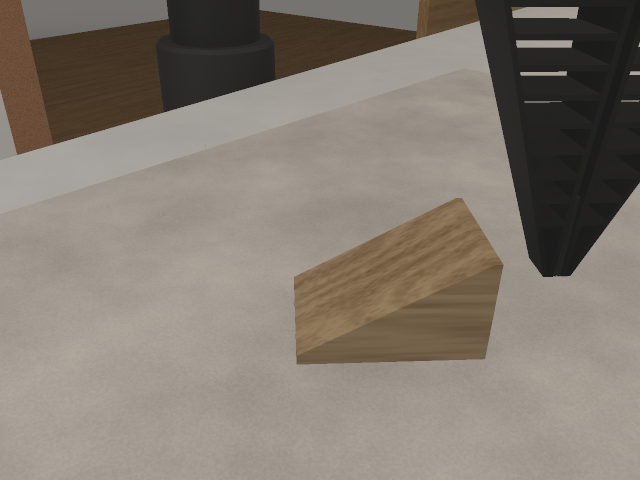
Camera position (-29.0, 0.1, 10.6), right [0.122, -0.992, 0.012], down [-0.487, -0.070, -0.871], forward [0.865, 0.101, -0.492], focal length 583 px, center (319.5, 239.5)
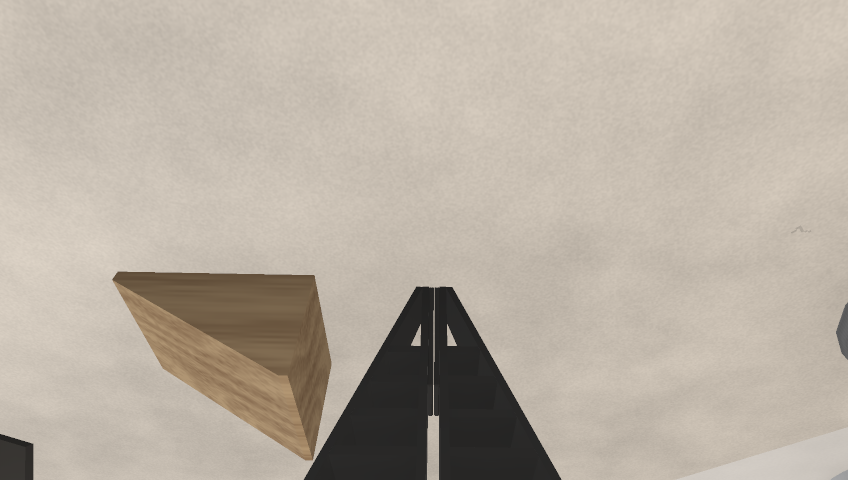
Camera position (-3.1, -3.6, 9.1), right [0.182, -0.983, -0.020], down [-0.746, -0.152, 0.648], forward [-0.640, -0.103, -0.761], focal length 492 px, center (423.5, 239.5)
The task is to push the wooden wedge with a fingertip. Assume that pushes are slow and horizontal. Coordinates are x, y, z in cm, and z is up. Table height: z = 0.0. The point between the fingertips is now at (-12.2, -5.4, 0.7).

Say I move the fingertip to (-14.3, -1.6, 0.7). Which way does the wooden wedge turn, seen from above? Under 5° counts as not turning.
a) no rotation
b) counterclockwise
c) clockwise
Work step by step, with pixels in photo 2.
The push goes from (434, 302) to (282, 335).
In photo 2, it goes mostly left.
The center of mass is at (247, 352). Projected to the push's height, it's at (252, 340).
The push's line passes through the center of mass.
Pushing left, through the center of mass, slides it with almost no turn.
Answer: a

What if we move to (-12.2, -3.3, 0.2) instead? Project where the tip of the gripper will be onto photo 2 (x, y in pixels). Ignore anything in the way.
(351, 278)

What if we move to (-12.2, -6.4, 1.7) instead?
(474, 342)
